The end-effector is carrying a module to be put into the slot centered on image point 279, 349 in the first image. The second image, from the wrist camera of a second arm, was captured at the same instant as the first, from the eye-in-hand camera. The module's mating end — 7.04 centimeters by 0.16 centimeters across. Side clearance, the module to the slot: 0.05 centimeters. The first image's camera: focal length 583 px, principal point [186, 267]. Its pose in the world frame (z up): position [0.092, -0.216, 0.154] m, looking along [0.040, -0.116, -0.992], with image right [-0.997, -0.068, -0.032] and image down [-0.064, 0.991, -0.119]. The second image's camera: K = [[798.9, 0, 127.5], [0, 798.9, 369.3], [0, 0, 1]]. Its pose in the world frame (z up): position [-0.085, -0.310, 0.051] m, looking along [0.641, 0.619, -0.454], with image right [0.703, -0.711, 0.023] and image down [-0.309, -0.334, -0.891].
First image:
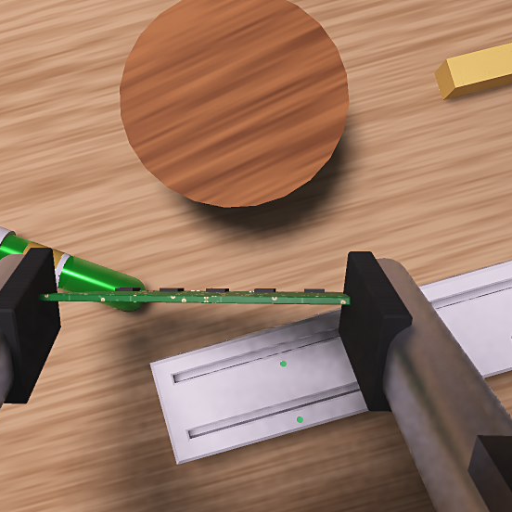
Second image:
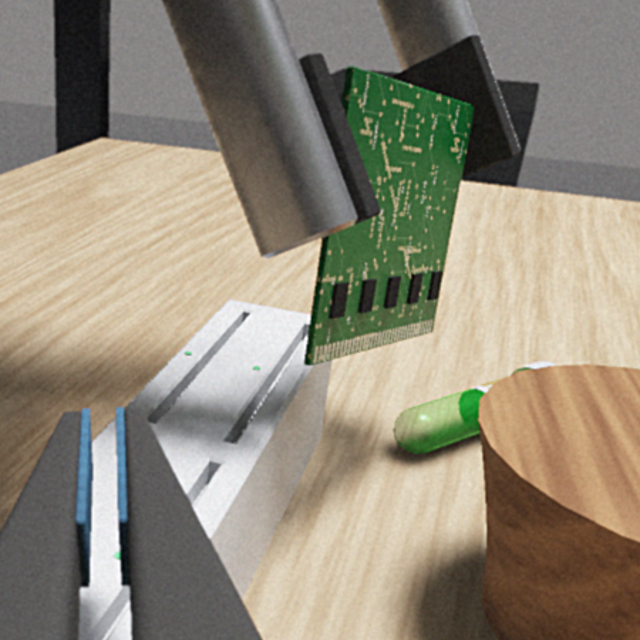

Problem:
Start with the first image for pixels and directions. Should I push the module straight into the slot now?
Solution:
No. Swing the module's back end 12 deg right and 5 deg toward the top of the picture, pivoting on its leading end. Twist it 17 deg counterclockwise, as seen from its back end. Move the module 17 mm right and 18 mm toward the bottom of the picture. Then guide it straight in.
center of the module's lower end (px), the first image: [228, 293]
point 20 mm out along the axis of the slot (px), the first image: [287, 351]
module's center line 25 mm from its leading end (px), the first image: [213, 295]
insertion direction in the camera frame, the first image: [0.03, 0.12, 0.99]
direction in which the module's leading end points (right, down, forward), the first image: [0.23, 0.02, 0.97]
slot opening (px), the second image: [274, 372]
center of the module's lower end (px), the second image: [376, 346]
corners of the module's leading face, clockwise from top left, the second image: [306, 363], [425, 332], [430, 333], [313, 365]
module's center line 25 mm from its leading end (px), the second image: [393, 244]
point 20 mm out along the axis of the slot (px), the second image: [283, 297]
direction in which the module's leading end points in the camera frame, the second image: [-0.09, 0.96, 0.25]
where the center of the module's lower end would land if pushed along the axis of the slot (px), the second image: [371, 373]
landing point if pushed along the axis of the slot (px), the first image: [227, 295]

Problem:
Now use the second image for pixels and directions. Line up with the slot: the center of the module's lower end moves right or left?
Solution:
left

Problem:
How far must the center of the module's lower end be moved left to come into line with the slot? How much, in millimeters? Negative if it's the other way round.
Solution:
23
